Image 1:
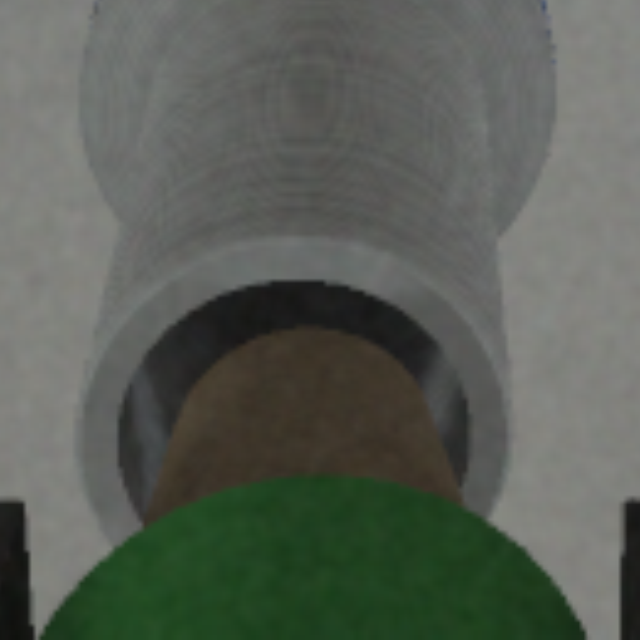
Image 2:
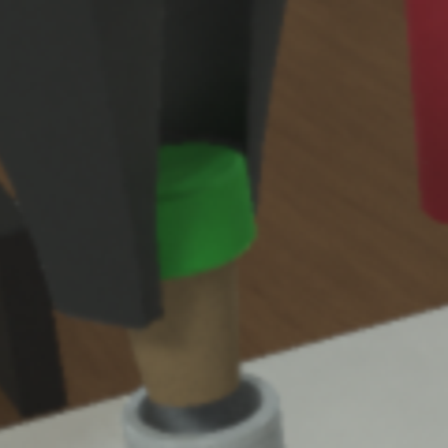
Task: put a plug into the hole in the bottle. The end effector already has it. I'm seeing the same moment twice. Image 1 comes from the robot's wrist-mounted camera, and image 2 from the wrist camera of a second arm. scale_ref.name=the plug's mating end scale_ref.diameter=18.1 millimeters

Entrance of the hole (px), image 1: (294, 441)
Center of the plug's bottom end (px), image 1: (304, 454)
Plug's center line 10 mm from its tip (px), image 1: (305, 574)
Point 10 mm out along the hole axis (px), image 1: (285, 572)
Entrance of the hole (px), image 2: (199, 404)
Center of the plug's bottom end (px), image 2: (193, 386)
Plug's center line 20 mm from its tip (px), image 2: (172, 261)
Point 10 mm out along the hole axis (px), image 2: (192, 344)
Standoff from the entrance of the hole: 0.0025 m
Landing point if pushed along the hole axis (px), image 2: (195, 401)
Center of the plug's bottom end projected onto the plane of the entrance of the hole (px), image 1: (306, 424)
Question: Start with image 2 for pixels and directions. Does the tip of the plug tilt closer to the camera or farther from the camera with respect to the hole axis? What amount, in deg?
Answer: 4.8° closer
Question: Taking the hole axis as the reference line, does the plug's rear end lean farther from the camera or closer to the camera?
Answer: Farther
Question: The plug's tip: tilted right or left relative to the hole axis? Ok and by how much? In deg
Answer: 2.5° right
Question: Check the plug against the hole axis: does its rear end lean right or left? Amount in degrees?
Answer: 2.5° left
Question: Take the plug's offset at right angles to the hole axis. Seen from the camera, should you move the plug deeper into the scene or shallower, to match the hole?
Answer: Shallower
